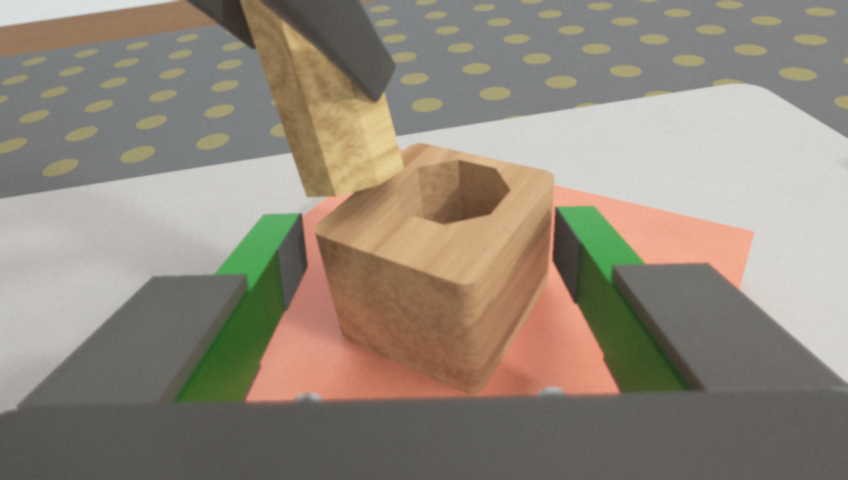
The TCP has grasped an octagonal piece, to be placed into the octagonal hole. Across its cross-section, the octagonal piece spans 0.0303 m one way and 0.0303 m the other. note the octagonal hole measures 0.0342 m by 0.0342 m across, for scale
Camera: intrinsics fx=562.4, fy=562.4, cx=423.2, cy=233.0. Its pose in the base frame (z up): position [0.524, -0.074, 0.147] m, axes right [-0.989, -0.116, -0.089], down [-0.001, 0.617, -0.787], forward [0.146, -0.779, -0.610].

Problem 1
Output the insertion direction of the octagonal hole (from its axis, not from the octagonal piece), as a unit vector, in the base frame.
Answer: [0.00, 0.00, -1.00]
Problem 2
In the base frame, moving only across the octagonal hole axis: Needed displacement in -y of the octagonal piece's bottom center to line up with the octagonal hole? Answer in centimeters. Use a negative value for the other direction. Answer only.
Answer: +0.47
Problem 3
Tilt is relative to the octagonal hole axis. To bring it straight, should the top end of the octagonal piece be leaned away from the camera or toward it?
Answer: Lean it 17 degrees toward the camera.
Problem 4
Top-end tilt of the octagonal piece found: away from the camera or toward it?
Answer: The top end is tilted 17° away from the camera.
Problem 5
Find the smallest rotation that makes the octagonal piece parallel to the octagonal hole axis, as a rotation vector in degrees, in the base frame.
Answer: [-15, -11, 0]
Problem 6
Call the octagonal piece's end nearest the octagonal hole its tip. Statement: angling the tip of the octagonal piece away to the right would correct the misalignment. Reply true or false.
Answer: false
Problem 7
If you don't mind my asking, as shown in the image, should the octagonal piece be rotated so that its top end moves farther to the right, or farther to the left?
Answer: Its top end should move 7° farther to the right.
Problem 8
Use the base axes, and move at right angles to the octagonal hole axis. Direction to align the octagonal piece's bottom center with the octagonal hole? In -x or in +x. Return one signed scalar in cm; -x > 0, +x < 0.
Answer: +2.93
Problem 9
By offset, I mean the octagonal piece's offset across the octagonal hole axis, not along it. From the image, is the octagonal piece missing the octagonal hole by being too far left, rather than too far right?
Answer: Yes
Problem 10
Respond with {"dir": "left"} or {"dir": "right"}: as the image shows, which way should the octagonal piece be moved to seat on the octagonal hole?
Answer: {"dir": "right"}
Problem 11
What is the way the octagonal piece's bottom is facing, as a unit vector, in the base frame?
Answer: [-0.18, 0.25, -0.95]
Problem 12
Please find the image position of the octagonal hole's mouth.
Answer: [451, 189]
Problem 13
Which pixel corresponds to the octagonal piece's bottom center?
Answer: [354, 178]
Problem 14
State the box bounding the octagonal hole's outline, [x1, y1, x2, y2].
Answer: [395, 160, 508, 223]
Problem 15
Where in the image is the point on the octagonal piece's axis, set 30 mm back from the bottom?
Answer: [325, 81]
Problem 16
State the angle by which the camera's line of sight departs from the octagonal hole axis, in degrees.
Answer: 57°
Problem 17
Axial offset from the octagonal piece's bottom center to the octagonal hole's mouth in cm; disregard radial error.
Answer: 0.75 cm
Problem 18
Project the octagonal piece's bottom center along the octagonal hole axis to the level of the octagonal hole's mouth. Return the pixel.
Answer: [358, 198]
